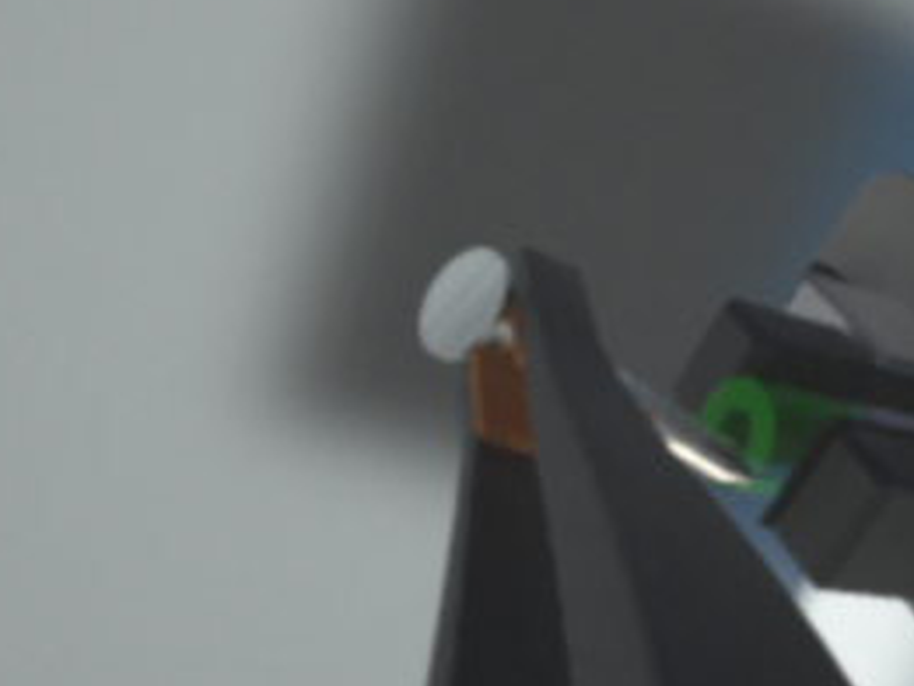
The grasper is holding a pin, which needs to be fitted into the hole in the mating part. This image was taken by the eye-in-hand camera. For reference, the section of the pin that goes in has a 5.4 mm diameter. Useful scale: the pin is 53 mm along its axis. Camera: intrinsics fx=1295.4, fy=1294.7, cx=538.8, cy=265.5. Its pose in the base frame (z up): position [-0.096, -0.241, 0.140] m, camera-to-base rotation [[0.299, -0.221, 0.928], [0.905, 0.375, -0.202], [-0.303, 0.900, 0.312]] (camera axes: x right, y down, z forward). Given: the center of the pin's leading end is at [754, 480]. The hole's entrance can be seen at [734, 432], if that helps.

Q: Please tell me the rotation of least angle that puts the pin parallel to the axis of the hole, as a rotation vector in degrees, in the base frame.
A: [-12, 11, 2]
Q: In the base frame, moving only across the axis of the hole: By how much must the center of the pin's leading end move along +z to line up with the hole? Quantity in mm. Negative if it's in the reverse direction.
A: -1.4
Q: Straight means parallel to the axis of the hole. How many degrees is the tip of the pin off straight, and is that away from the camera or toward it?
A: 8.6°, away from the camera
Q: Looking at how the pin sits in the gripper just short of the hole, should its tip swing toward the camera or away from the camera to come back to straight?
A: Its tip should swing 8.6° toward the camera.
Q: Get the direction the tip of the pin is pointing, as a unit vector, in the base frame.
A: [0.67, 0.63, 0.39]
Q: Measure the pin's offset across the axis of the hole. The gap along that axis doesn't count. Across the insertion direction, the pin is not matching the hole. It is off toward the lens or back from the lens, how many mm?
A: Toward the lens, 8.5 mm.
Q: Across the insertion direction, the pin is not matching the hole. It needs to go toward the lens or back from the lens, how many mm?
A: Back from the lens, 8.5 mm.
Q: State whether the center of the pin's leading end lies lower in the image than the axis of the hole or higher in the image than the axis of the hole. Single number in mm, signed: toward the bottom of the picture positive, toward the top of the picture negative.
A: 5.5
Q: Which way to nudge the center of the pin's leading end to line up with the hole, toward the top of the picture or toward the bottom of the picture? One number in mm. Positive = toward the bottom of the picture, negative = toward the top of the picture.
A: -5.5
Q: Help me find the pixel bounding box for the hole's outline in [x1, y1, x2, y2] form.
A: [717, 408, 751, 456]
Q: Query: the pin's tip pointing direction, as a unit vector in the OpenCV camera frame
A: [0.65, 0.44, 0.62]
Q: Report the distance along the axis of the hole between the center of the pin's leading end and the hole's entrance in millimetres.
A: 3.2 mm
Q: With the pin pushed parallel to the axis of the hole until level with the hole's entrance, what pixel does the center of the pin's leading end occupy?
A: [773, 483]
